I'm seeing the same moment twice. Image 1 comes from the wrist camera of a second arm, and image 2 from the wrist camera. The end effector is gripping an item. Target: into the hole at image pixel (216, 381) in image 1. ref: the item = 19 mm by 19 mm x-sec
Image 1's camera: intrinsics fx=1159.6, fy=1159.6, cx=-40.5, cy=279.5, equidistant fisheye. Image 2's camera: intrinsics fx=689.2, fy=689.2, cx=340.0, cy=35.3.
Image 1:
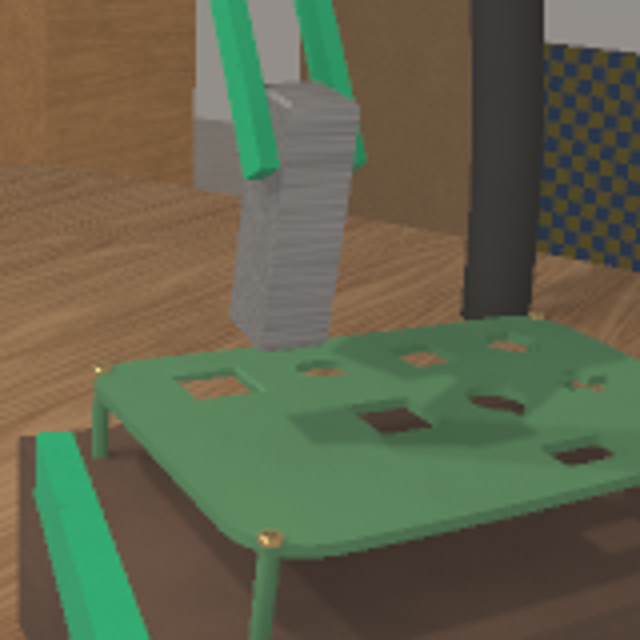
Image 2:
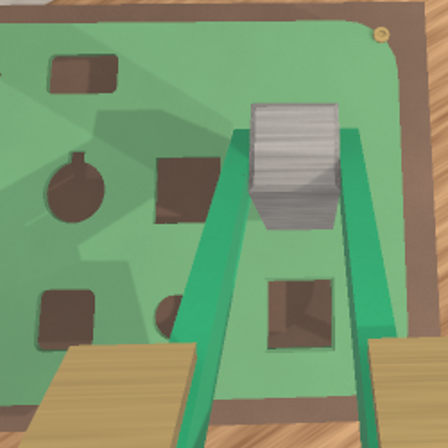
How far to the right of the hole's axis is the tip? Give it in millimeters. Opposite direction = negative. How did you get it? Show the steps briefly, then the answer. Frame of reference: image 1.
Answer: Tip at (276, 334), hole at (216, 381)
Gap along the axis ≈ 26.4 mm
Pushed straight in, it lands at (269, 428)
Its miss has a component of 56.0 px to the right
Scale that way ≈ 3.55 px/mm
Offset = 56.0 / 3.55 = 15.8 mm
Answer: +15.8
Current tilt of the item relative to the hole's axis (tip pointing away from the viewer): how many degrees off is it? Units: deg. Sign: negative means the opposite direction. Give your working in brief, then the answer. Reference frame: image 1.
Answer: If it were straight, the item would be seen about 72° from end-on
It's seen about 64° from end-on
Its tail end leans 72 - 64 = 8° toward the viewer, so its tip points away from the viewer
Answer: +8
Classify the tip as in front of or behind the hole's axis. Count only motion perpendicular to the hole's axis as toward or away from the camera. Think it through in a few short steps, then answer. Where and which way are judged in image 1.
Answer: Tip at (276, 334), hole at (216, 381)
Gap along the axis ≈ 26.4 mm
Pushed straight in, it lands at (269, 428)
Its miss has a component of 43.8 px toward the viewer
Scale that way ≈ 1.34 px/mm
Offset = 43.8 / 1.34 = 32.7 mm
Answer: In front
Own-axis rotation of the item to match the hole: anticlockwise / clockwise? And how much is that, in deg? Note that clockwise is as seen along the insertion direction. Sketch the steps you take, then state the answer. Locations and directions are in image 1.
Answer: Across its tip, its midline runs from (248, 337) to (304, 331)
Matched to the hole, that would run from (248, 337) to (304, 331)
So it's rolled about 0°
Answer: 0°
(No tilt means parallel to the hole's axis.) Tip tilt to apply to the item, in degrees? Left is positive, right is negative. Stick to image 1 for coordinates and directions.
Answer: -4°
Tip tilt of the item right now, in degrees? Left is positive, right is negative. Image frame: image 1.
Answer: +4°
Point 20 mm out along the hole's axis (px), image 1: (220, 316)
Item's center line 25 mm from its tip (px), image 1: (288, 245)
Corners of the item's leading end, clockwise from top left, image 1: (234, 323), (290, 317), (319, 345), (262, 353)
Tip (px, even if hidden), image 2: (300, 197)
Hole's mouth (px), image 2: (299, 314)
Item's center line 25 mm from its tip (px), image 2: (298, 181)
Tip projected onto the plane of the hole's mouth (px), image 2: (302, 198)
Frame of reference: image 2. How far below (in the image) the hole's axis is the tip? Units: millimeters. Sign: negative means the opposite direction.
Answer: -36.3
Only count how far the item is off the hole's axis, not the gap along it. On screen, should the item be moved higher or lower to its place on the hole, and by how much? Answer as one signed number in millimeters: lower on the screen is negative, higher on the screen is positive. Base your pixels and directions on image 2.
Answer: -36.3 mm
